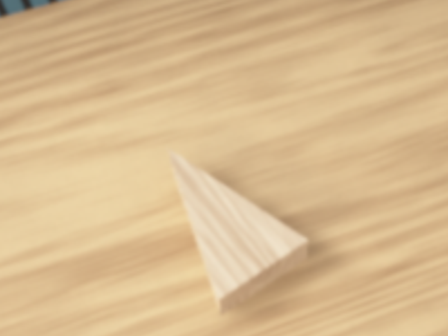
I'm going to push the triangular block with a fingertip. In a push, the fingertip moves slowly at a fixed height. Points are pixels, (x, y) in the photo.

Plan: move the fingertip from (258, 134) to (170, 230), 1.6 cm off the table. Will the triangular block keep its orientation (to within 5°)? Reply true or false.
false
